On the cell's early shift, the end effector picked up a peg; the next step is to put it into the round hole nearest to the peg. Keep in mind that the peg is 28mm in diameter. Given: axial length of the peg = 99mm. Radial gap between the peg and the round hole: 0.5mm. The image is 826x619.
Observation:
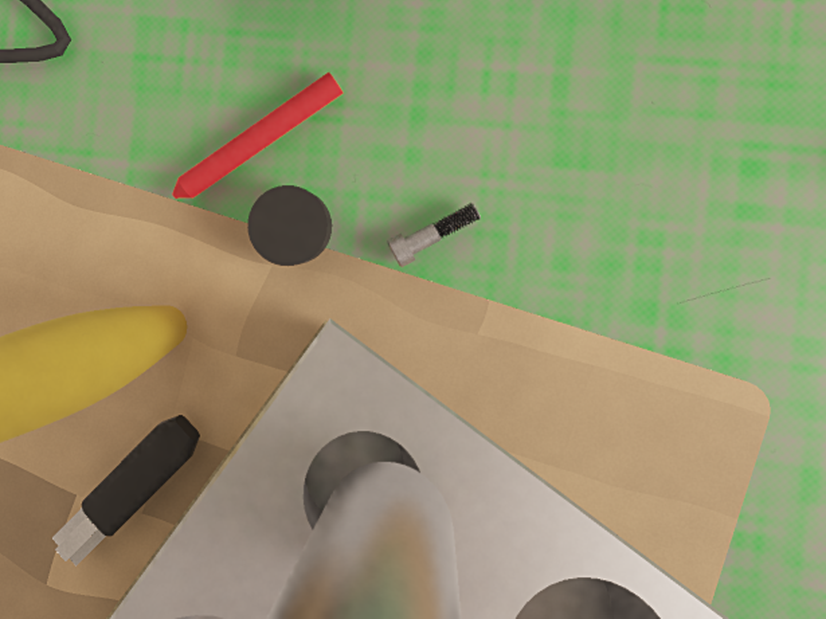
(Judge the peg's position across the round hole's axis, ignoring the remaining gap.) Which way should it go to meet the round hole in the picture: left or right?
Left
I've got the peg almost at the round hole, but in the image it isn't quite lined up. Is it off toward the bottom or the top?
bottom
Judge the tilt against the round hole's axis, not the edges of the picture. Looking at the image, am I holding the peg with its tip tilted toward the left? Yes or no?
No
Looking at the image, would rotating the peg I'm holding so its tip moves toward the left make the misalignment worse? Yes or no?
No
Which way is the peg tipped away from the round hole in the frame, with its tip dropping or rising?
rising
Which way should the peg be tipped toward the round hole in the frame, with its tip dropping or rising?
dropping
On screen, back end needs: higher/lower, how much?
Higher, 5°
